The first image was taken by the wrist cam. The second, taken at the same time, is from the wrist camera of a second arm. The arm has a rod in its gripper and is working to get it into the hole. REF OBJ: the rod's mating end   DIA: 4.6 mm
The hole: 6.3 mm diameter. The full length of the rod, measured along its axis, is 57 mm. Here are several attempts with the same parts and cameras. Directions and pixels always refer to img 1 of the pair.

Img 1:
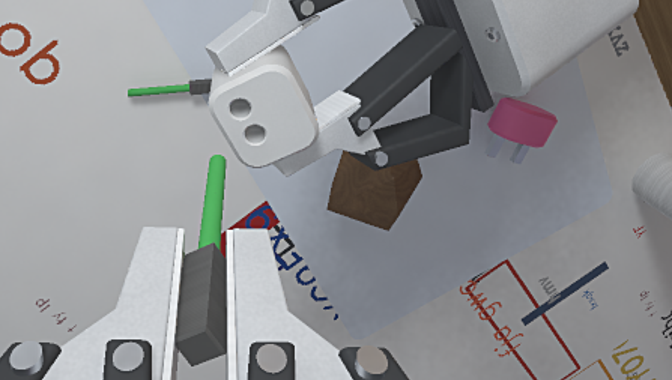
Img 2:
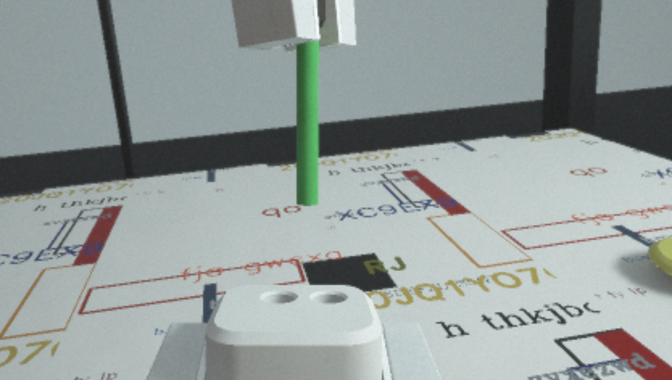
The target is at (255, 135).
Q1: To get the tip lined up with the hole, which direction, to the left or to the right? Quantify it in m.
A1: Right, 0.0104 m

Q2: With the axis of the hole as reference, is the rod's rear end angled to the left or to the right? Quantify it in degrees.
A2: Left, 0.4°

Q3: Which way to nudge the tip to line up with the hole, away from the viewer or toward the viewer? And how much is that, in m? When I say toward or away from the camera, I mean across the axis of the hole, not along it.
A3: Away, 0.0006 m

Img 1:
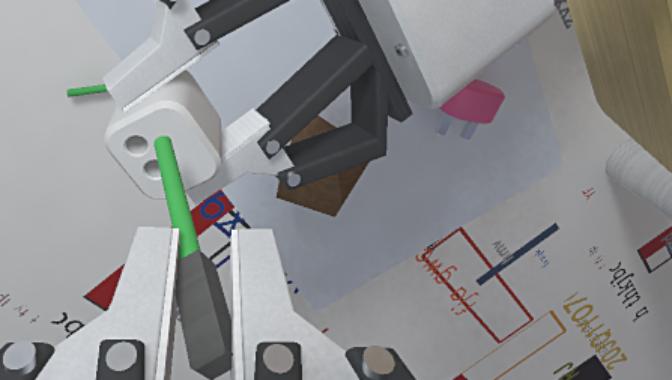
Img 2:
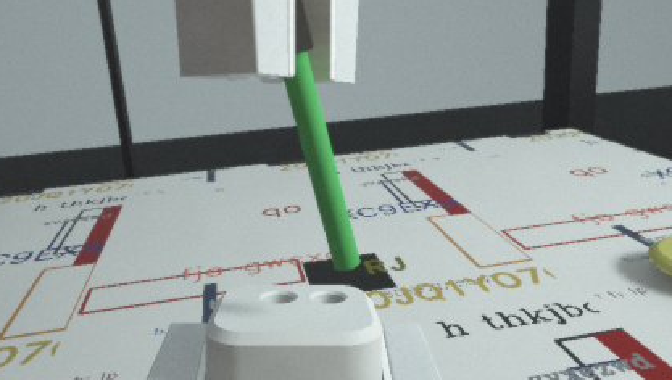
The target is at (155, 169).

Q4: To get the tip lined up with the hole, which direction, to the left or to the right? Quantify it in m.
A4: Left, 0.0006 m

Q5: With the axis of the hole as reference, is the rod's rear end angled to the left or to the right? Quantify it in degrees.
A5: Right, 16.3°

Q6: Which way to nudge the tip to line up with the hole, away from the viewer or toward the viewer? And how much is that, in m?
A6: Away, 0.0168 m

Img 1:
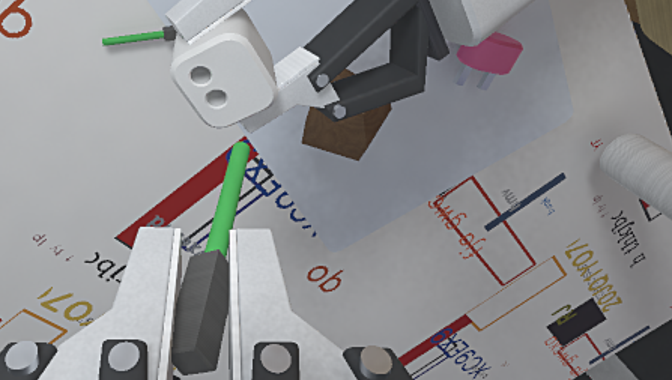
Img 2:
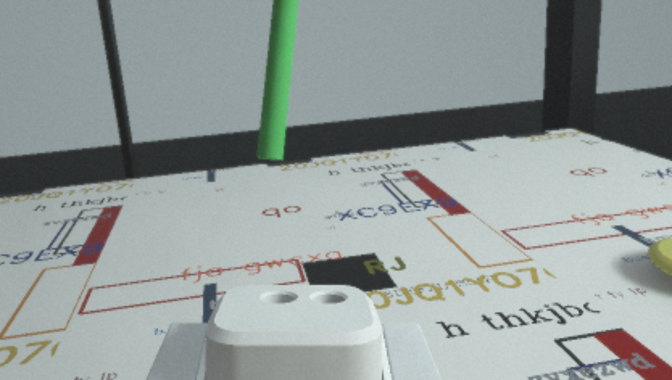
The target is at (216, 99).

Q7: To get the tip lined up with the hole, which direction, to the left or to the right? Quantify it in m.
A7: Left, 0.0069 m

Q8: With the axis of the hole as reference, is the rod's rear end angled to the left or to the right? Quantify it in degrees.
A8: Left, 10.8°

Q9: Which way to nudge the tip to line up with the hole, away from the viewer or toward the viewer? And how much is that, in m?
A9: Away, 0.0023 m

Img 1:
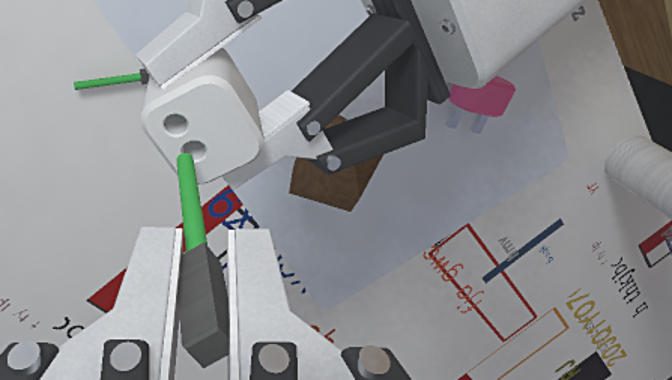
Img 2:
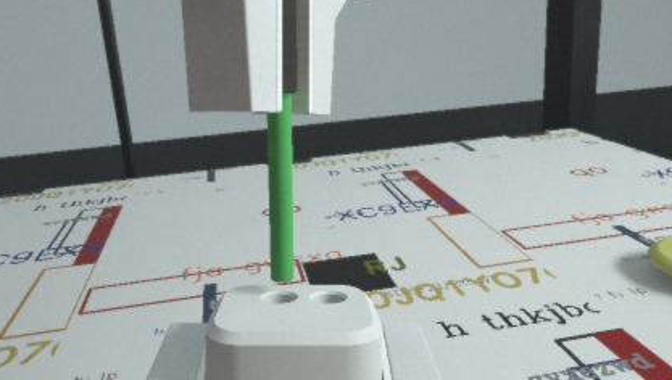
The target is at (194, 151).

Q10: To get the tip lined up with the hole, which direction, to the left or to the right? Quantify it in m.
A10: Right, 0.0024 m

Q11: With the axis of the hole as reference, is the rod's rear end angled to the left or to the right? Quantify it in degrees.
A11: Right, 6.1°

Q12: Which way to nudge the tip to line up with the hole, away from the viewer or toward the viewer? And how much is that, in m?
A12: Toward, 0.0008 m
